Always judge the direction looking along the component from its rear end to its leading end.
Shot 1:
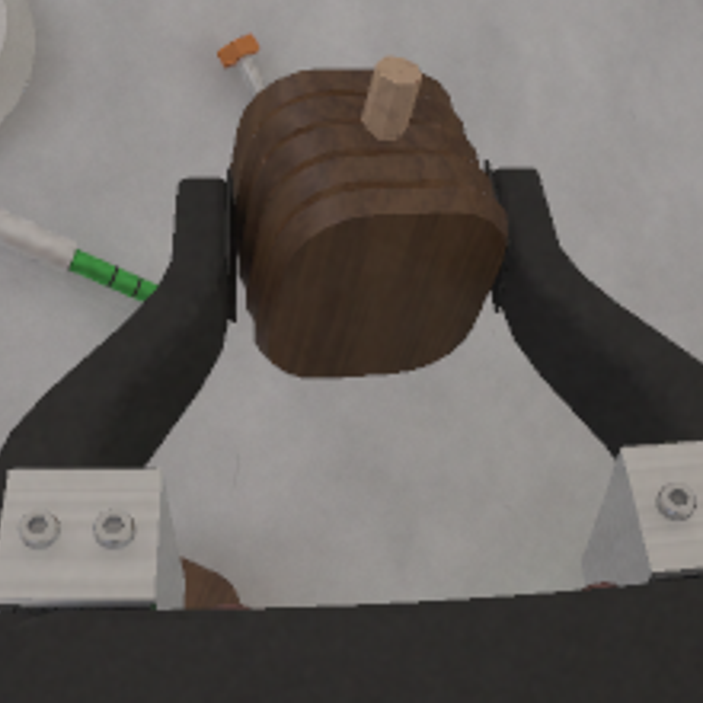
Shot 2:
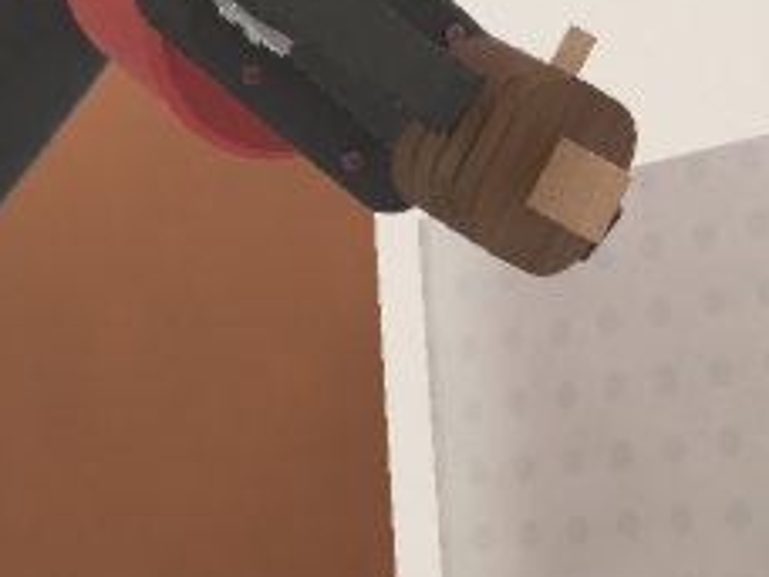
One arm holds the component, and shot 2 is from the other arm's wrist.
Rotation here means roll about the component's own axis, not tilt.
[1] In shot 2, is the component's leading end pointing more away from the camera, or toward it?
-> toward

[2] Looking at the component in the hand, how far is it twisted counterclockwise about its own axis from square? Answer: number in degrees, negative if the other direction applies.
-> -11
